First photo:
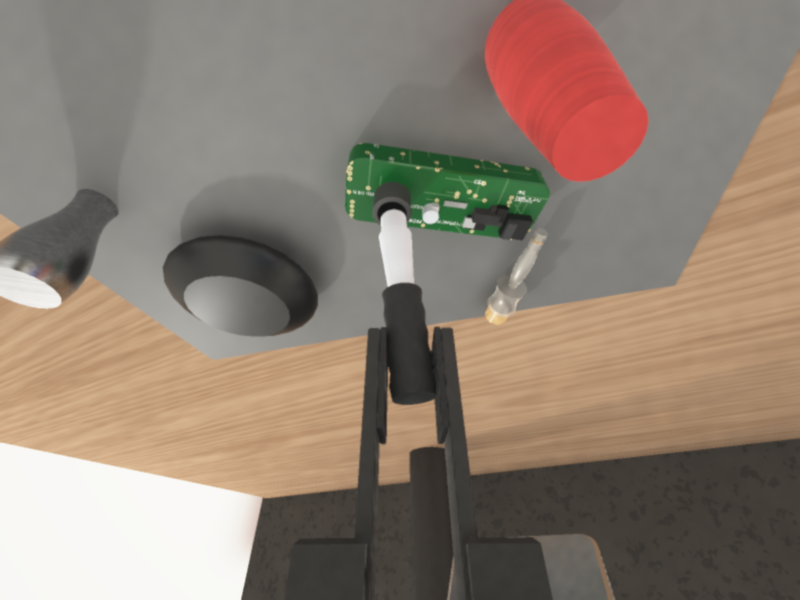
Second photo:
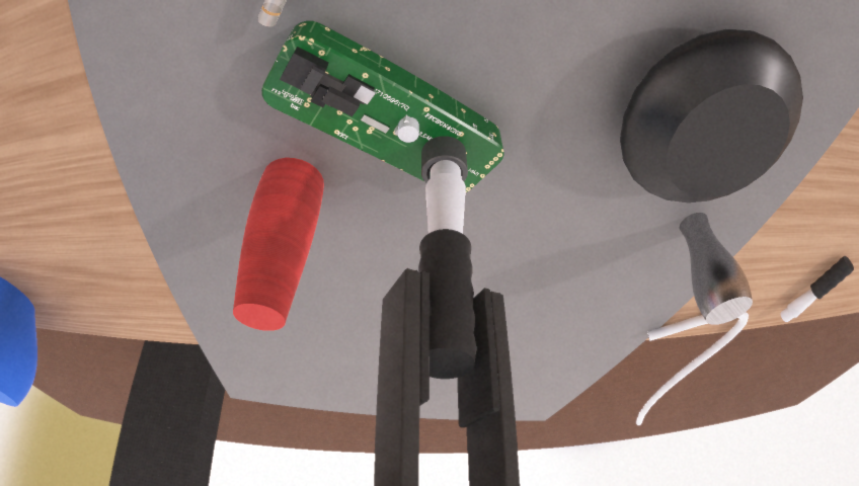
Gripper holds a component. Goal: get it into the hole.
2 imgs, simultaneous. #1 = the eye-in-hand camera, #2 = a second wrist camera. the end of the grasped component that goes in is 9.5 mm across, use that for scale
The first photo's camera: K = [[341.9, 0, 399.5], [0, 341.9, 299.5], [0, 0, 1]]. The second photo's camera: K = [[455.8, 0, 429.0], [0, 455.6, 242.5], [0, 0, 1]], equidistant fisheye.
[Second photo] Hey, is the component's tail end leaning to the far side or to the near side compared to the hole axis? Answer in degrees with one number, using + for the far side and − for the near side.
-8
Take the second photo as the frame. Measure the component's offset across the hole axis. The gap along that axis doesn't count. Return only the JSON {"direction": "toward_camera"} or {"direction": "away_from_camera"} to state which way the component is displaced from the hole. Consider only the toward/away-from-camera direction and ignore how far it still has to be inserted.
{"direction": "toward_camera"}
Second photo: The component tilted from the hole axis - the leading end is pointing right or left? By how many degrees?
right, 1 degree
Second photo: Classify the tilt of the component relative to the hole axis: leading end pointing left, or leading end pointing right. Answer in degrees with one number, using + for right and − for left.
1
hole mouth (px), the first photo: [392, 214]
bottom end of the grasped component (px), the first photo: [393, 218]
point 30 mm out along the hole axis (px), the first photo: [391, 272]
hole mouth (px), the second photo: [444, 173]
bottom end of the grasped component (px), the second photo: [445, 172]
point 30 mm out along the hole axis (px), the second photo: [447, 249]
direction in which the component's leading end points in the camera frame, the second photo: [0.03, -0.68, 0.73]
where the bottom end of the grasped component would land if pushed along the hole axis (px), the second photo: [445, 170]
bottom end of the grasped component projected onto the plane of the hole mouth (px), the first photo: [393, 217]
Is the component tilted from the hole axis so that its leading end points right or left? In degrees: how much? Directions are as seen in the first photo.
left, 5 degrees
